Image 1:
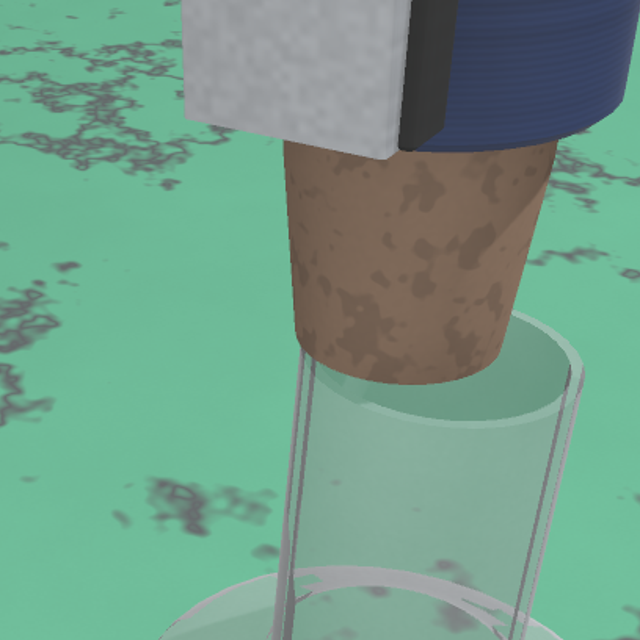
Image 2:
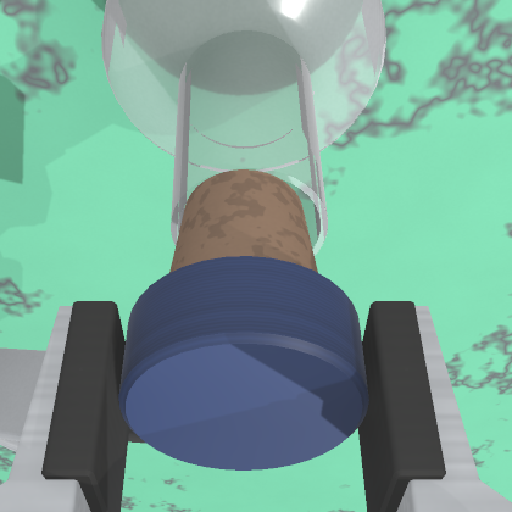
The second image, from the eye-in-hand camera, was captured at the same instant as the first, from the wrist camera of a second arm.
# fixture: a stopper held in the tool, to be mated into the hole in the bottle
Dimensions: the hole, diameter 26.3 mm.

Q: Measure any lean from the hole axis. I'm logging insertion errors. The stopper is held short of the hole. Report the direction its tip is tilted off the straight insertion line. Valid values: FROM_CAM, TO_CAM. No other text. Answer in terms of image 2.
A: FROM_CAM

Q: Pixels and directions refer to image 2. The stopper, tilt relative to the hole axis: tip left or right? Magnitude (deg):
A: 1° right

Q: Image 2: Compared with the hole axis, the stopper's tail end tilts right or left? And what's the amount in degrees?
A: 1° left

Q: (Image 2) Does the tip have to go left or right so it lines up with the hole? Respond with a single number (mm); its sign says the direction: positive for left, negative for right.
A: -1

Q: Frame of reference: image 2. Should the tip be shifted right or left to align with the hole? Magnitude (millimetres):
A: 1 mm right

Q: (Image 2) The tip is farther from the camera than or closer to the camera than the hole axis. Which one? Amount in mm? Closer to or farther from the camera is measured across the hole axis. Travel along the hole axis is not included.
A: 5 mm closer

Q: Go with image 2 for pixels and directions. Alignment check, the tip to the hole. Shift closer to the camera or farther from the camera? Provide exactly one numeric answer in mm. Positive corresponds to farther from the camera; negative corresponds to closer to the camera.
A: 5

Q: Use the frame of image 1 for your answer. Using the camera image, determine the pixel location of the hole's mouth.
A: [440, 354]

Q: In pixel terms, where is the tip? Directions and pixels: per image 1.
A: [397, 333]

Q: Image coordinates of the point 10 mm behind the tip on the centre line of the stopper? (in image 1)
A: [406, 245]

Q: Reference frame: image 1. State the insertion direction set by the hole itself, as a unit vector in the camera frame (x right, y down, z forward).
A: [-0.02, 0.84, 0.55]

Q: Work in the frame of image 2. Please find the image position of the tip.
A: [243, 217]

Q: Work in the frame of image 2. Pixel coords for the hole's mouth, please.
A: [249, 230]

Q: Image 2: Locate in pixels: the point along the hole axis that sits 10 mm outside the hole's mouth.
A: [250, 271]

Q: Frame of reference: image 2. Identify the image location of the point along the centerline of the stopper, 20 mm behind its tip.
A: [243, 302]

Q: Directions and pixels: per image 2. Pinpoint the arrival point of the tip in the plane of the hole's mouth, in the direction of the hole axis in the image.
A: [243, 212]

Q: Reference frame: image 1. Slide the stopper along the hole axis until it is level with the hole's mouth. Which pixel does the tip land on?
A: [395, 345]
